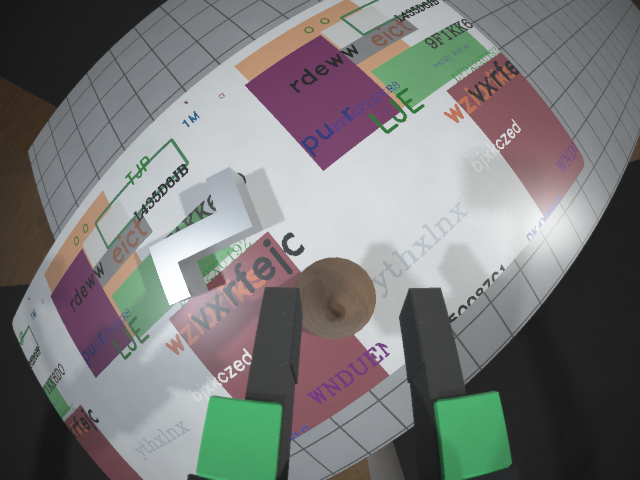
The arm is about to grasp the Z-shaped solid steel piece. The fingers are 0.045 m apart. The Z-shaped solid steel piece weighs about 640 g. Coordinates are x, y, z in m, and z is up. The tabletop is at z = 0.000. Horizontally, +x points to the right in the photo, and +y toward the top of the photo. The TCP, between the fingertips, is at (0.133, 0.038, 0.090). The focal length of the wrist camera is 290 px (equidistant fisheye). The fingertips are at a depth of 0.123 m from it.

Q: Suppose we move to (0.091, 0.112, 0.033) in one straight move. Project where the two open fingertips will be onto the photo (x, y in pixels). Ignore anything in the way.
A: (247, 173) and (314, 172)

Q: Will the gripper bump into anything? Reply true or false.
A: true

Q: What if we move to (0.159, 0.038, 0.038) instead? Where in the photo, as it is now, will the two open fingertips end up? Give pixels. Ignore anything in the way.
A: (352, 288) and (422, 287)

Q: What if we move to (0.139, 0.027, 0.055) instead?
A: (316, 311) and (396, 311)

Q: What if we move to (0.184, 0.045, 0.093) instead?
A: (417, 286) and (503, 283)

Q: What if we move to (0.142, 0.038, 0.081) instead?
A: (322, 299) and (416, 299)

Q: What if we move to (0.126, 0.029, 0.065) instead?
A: (292, 311) and (378, 312)

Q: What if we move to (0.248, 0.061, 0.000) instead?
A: (459, 250) and (504, 250)

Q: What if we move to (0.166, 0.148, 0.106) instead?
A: (373, 56) and (464, 67)

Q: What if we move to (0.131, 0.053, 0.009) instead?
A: (310, 263) and (372, 263)
